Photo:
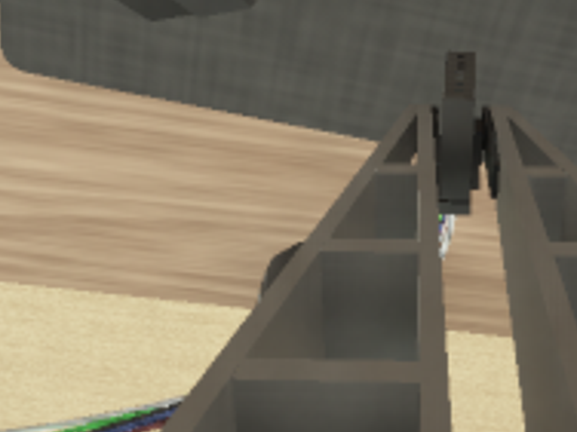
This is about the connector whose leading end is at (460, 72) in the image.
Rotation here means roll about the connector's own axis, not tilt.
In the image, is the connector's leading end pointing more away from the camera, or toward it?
Toward
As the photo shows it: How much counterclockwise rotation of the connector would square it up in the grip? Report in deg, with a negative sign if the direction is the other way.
4
